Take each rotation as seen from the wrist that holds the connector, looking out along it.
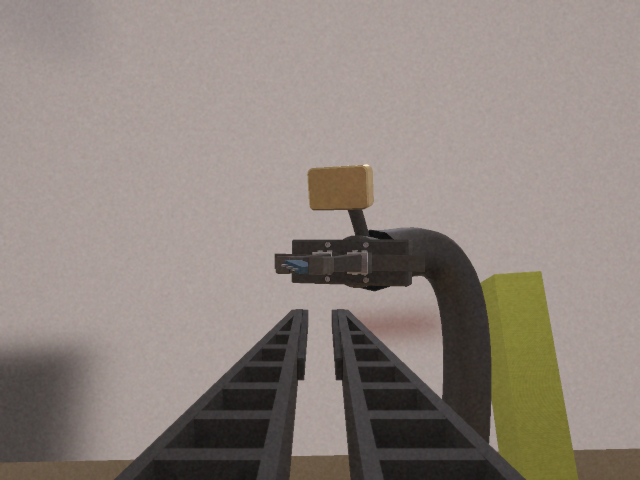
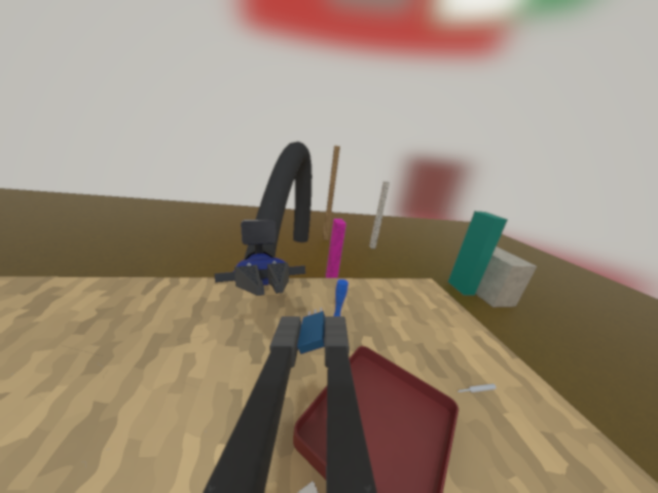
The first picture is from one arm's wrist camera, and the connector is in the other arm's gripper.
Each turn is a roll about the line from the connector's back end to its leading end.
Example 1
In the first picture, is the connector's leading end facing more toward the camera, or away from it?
Toward
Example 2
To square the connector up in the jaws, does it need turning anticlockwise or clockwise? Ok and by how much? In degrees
Clockwise, 20°
